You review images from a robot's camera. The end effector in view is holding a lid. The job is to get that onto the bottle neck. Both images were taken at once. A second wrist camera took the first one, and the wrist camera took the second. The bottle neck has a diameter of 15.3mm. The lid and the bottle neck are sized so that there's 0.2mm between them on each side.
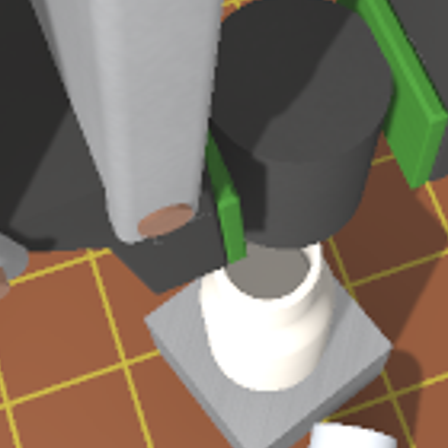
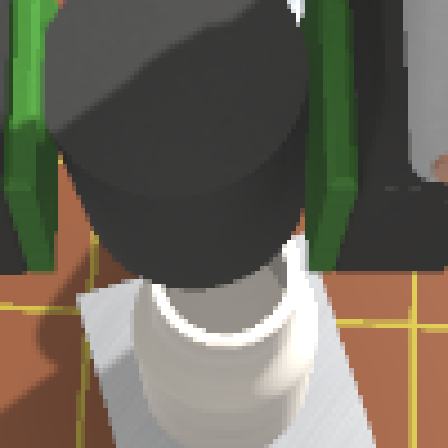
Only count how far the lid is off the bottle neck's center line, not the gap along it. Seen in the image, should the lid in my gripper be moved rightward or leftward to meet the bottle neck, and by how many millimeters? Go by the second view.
Rightward, 2 mm
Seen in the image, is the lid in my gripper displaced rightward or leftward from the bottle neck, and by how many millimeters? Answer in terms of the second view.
Leftward, 2 mm
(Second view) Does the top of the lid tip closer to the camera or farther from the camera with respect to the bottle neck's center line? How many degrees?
closer, 1°
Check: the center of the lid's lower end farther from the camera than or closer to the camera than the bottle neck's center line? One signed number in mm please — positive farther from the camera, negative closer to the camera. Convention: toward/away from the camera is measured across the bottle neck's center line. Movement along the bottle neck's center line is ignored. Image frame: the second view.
0
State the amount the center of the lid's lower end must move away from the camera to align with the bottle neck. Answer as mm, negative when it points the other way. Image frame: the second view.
0
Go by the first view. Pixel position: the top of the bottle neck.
[267, 256]
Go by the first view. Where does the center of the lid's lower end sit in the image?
[284, 174]
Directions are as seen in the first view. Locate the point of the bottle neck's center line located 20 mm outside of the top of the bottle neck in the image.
[266, 207]
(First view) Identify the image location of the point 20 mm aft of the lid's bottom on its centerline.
[293, 95]
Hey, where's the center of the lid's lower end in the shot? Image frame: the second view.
[194, 182]
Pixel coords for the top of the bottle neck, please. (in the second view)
[224, 273]
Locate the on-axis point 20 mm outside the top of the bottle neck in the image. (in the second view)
[224, 208]
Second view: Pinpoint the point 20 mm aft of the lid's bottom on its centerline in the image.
[176, 92]
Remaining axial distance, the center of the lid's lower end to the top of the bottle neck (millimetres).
28 mm
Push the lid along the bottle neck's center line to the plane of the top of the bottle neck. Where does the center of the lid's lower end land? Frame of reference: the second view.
[200, 277]
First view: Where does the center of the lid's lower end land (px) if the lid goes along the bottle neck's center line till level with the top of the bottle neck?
[282, 247]
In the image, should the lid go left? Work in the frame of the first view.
Yes
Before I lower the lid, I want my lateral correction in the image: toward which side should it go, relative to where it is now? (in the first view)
The left.
